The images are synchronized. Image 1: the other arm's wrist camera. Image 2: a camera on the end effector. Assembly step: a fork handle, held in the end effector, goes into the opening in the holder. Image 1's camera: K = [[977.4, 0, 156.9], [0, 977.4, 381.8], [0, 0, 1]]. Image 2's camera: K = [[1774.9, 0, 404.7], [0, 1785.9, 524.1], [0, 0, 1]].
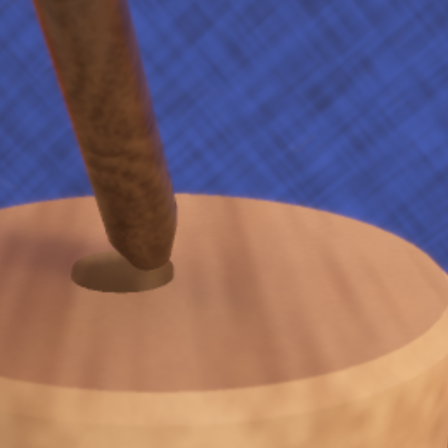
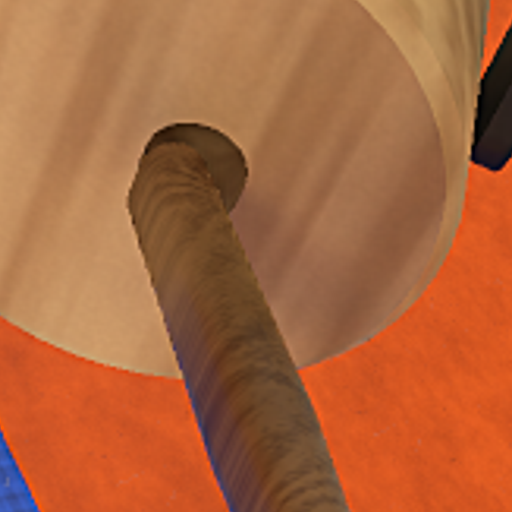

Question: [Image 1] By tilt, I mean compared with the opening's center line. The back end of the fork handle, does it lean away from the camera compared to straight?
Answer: No

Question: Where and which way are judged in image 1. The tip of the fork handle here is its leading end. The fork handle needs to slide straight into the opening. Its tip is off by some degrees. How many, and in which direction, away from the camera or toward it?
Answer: 24 degrees, away from the camera.

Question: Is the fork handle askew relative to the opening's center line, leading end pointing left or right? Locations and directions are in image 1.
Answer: right

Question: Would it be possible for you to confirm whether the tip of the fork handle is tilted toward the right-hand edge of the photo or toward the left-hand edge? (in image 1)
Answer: It is tilted toward the right-hand edge.

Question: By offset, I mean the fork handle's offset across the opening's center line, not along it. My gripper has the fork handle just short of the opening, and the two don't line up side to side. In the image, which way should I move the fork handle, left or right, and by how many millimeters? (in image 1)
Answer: Left, 3 mm

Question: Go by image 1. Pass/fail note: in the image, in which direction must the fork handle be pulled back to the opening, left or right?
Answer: Left

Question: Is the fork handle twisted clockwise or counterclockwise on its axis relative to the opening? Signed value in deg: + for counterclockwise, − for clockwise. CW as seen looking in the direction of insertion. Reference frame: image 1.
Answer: -2

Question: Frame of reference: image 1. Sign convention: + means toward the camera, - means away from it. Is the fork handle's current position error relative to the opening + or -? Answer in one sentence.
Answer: The error is +.
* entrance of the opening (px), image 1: (122, 270)
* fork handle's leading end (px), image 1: (151, 250)
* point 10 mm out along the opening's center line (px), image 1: (121, 170)
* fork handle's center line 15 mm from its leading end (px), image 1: (115, 123)
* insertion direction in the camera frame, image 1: [0.00, 0.90, 0.43]
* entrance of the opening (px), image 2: (191, 175)
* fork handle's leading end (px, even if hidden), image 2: (161, 174)
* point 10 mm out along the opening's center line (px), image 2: (171, 242)
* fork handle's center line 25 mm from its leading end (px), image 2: (203, 282)
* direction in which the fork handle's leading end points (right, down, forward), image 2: [-0.25, -0.52, 0.81]
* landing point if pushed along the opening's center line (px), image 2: (166, 159)
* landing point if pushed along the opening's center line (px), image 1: (151, 272)

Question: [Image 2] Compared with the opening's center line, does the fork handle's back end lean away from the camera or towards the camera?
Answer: towards

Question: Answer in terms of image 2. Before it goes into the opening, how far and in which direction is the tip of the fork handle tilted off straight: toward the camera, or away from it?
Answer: 22° away from the camera

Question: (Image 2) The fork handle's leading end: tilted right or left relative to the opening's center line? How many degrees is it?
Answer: 14° left

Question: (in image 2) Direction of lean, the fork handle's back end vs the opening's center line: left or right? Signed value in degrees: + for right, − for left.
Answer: 14
